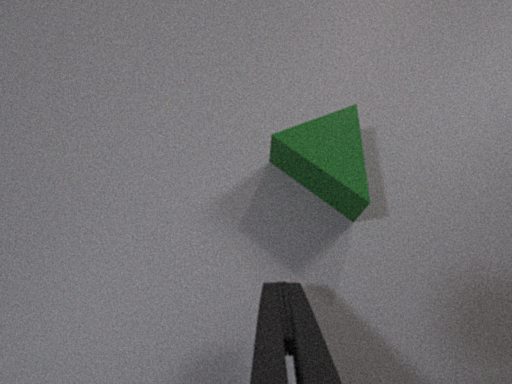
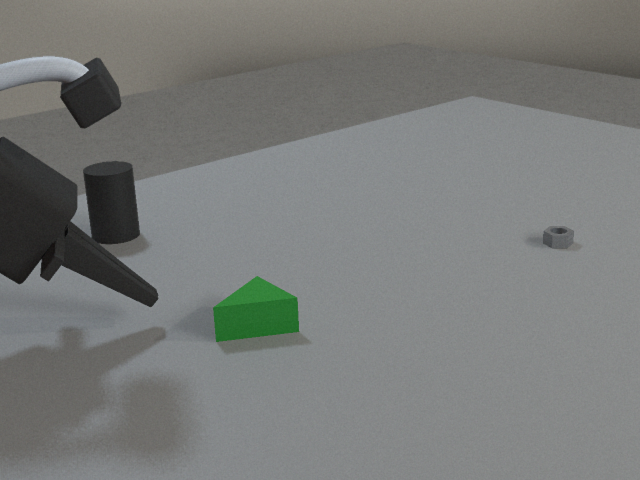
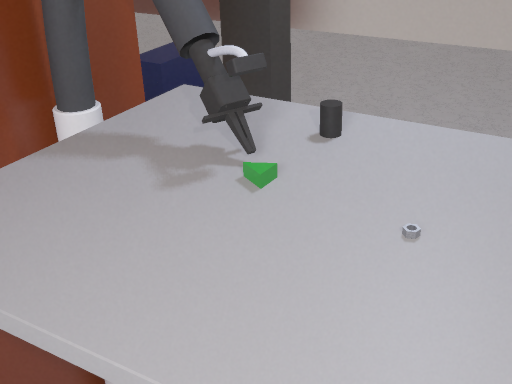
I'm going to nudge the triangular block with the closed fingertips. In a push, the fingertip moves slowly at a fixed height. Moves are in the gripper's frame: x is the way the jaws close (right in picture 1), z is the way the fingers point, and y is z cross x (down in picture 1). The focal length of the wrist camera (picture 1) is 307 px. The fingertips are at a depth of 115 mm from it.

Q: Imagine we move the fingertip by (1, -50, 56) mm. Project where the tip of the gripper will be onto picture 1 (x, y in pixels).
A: (277, 127)

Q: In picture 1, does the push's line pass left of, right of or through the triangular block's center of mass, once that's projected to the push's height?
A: Left of it

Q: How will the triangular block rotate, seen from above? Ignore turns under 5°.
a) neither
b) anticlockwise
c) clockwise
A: c
